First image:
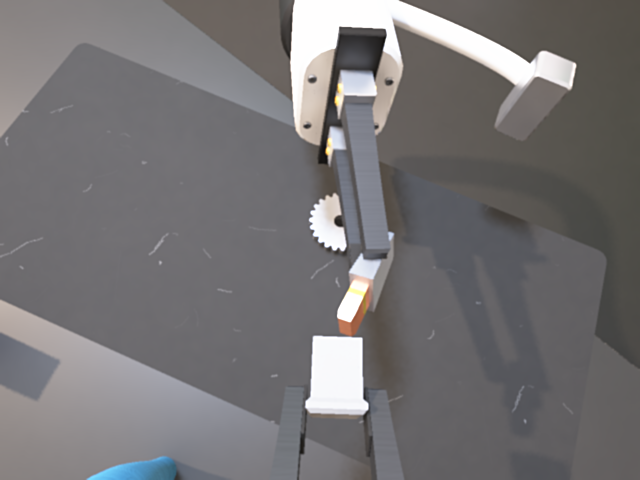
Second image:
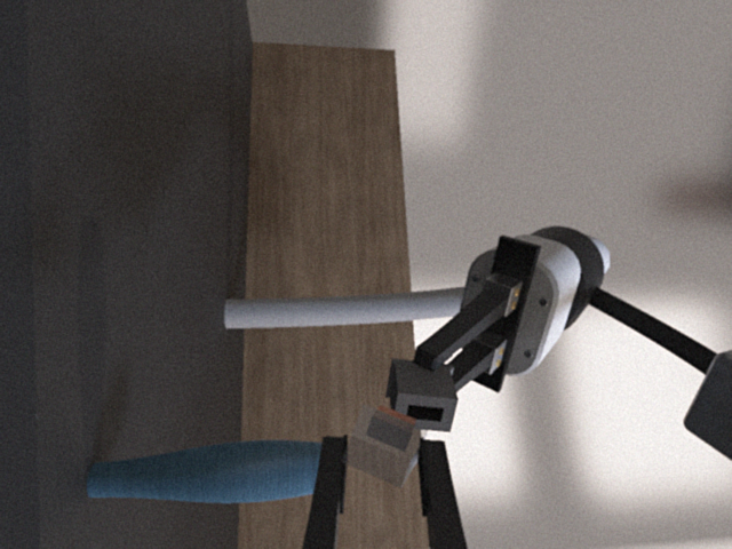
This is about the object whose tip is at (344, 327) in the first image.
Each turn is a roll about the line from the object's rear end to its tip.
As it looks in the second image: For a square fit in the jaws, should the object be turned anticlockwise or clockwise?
anticlockwise

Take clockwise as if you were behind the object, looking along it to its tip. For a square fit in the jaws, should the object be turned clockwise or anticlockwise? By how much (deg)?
18° anticlockwise
